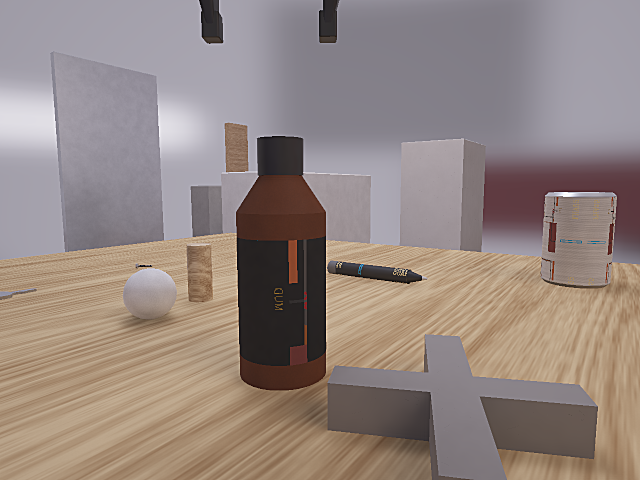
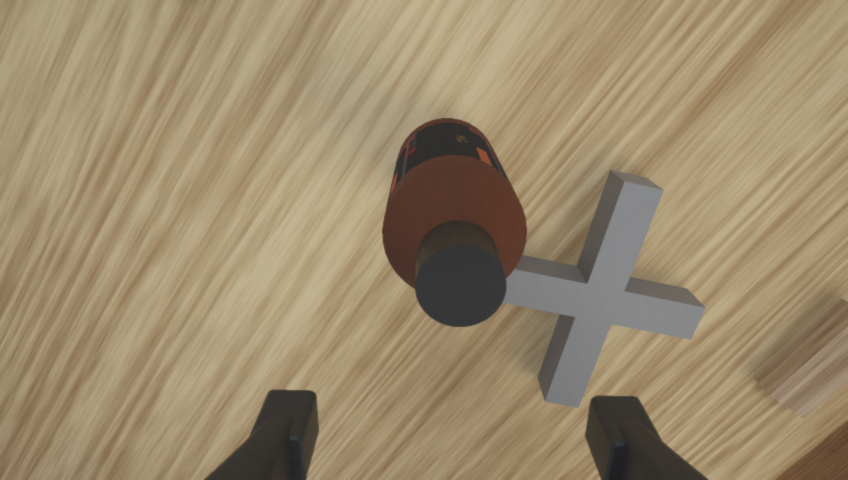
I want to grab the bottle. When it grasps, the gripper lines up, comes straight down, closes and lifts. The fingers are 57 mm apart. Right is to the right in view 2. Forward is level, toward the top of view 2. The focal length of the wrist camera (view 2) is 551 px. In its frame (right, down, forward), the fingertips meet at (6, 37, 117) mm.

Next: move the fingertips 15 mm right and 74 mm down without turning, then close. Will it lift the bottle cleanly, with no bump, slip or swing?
Yes

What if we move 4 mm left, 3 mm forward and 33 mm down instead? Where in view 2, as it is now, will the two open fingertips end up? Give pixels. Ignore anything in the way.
(323, 319) and (538, 323)

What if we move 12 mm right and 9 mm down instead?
(380, 385) and (630, 390)
